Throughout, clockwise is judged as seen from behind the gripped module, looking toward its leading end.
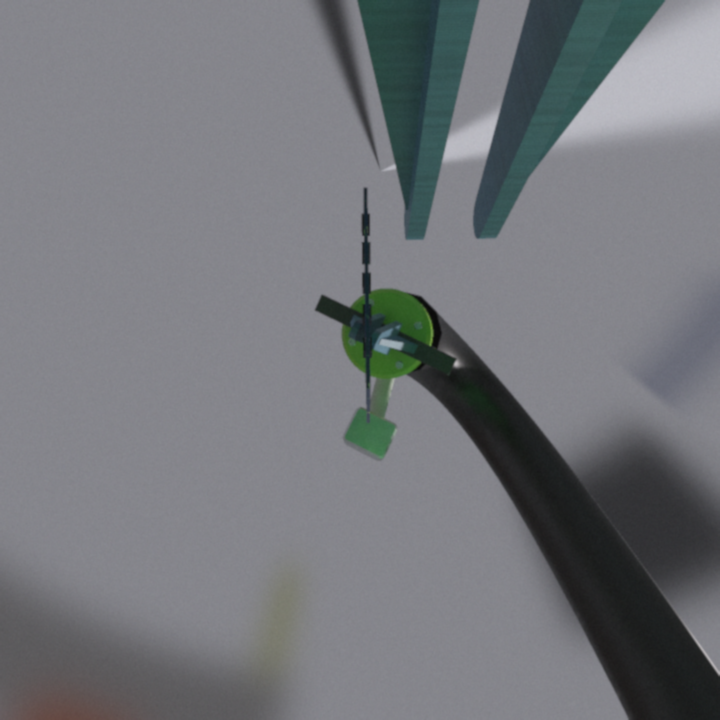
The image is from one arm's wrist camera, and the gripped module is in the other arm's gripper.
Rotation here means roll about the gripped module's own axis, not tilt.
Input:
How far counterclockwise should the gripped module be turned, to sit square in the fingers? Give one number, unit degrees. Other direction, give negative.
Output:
+27.9
